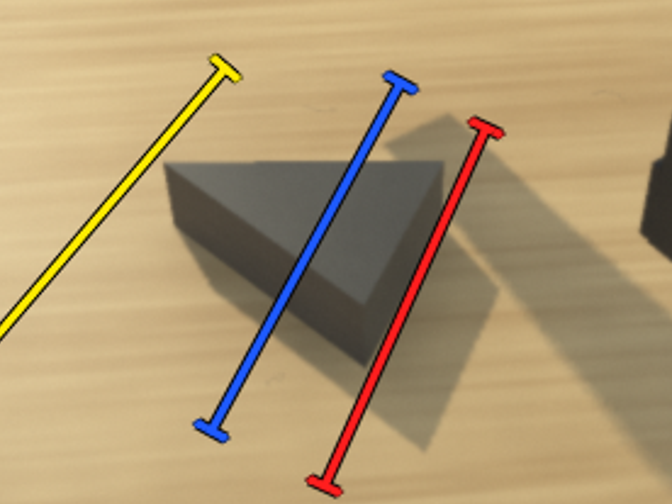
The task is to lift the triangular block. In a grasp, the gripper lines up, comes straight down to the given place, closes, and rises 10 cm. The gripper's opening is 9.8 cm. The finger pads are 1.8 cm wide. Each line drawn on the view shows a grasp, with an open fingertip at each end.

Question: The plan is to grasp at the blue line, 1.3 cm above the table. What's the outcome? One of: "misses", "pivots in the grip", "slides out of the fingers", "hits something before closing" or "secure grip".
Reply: secure grip
